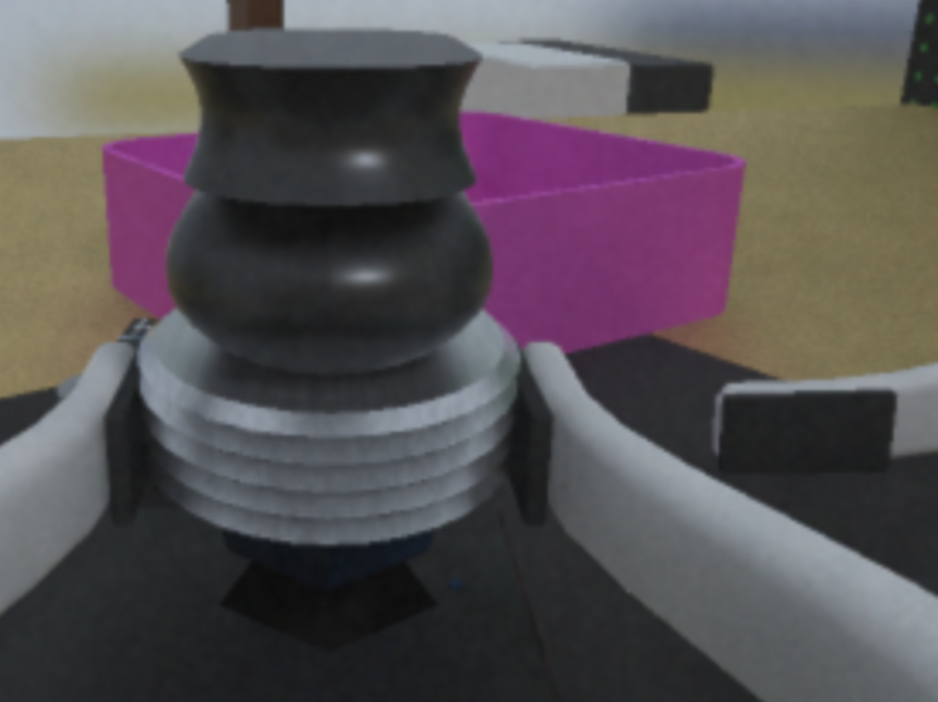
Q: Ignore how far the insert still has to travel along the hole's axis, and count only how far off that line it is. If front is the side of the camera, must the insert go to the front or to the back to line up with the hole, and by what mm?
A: To the front, 6.2 mm.
